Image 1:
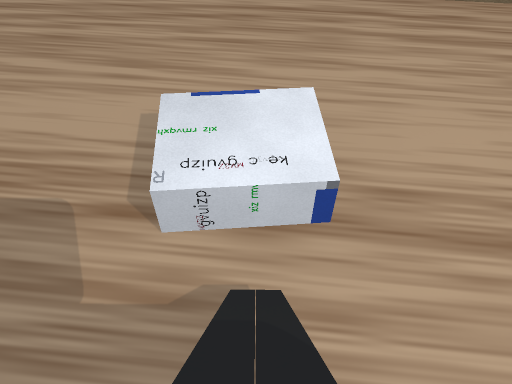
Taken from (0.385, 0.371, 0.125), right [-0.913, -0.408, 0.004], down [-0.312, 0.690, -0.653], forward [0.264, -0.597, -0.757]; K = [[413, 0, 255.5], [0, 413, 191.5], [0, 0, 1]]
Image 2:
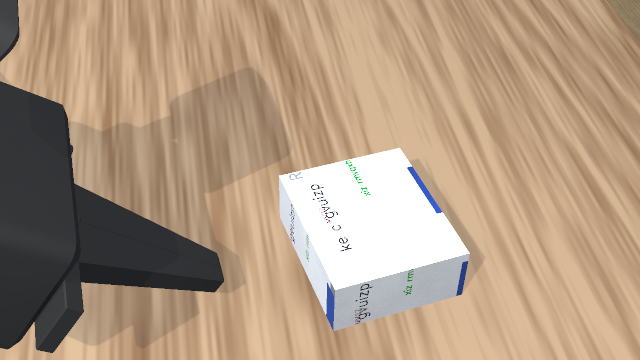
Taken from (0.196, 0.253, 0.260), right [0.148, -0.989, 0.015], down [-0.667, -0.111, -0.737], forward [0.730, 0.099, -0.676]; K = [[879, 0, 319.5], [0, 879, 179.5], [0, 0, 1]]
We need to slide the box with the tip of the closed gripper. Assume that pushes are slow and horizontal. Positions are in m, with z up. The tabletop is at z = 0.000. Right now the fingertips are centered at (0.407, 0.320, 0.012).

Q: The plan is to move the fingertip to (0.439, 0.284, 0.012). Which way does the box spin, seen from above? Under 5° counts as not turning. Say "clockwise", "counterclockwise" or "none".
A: clockwise

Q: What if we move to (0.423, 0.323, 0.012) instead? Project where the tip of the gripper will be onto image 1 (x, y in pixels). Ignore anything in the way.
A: (204, 288)

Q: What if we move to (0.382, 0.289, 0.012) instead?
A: (364, 246)

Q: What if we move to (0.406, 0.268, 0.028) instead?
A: (320, 151)

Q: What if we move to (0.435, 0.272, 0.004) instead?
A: (239, 179)
